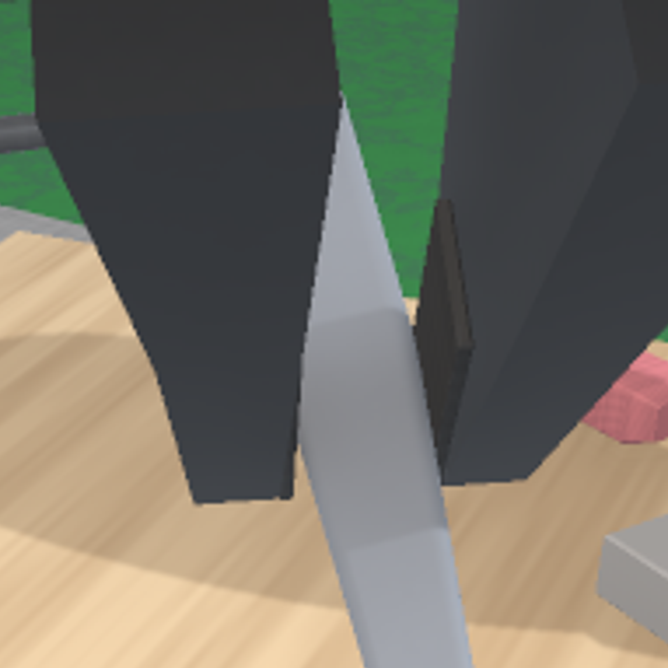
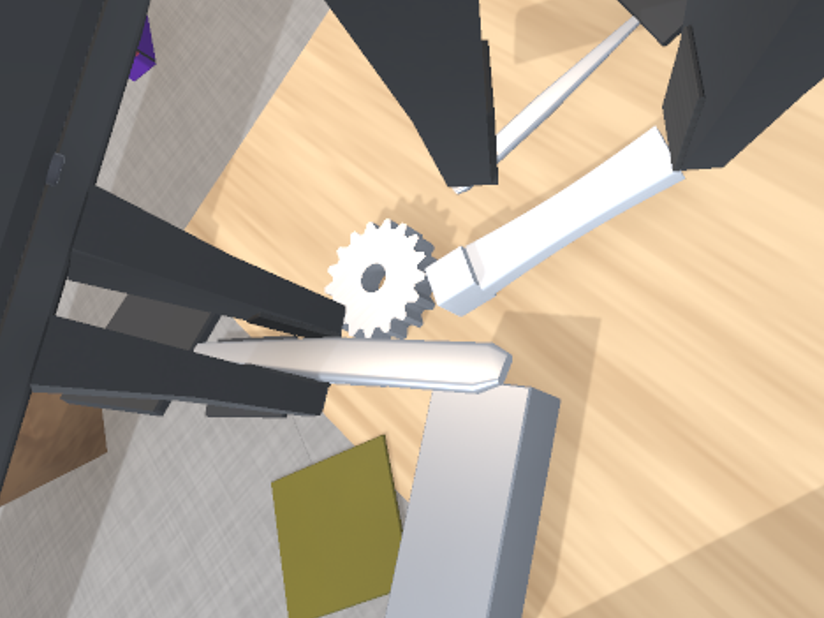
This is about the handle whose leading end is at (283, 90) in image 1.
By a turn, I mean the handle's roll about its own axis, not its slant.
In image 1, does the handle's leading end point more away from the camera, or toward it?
away
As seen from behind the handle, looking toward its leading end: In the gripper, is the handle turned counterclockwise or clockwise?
counterclockwise
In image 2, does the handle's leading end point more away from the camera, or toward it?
toward
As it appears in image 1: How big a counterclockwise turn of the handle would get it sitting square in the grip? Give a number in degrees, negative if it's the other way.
-17
